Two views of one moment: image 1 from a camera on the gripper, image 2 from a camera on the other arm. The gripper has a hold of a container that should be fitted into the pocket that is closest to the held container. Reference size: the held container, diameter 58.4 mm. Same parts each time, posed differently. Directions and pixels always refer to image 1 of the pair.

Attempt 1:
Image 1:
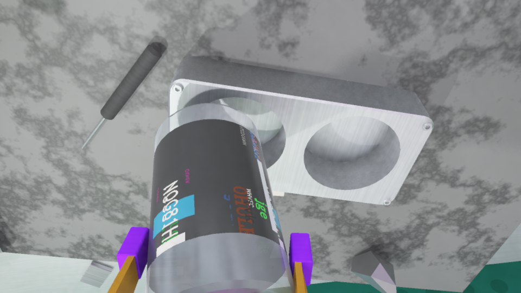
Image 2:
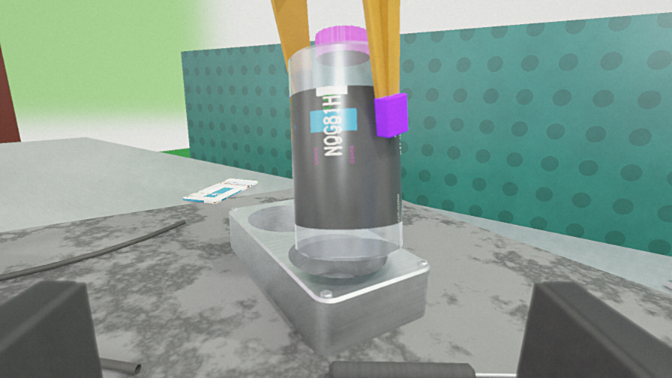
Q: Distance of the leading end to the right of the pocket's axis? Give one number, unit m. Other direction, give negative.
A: -0.0165
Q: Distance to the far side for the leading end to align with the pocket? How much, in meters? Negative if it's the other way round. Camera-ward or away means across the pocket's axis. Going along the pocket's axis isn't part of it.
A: +0.0028
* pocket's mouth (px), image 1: (237, 139)

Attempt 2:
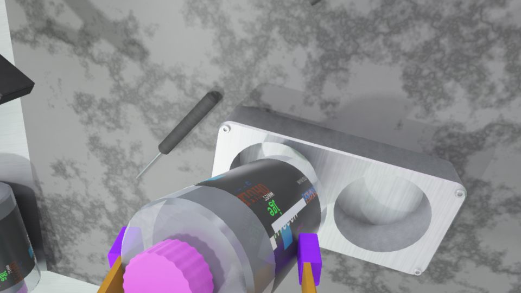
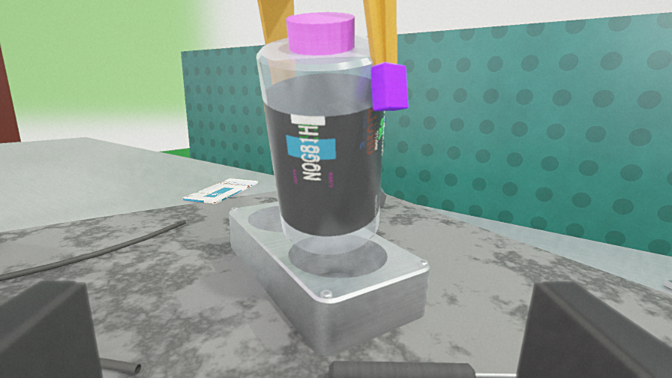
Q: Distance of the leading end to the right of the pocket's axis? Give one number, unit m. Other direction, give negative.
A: +0.0088
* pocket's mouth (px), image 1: (272, 183)

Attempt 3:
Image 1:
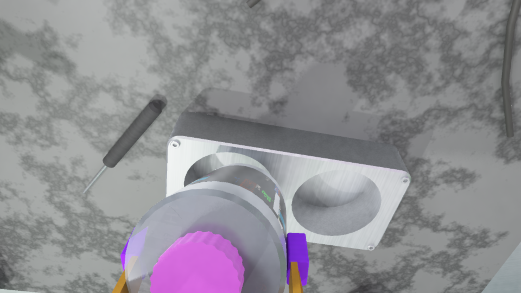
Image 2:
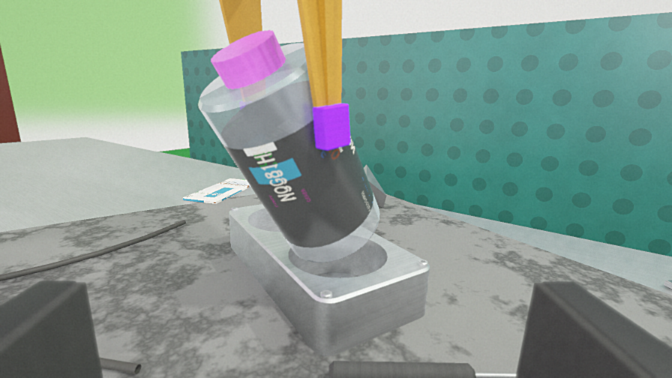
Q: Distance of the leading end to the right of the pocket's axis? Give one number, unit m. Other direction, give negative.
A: +0.0082
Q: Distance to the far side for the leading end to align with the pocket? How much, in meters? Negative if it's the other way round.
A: -0.0027
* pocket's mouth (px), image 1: (229, 189)
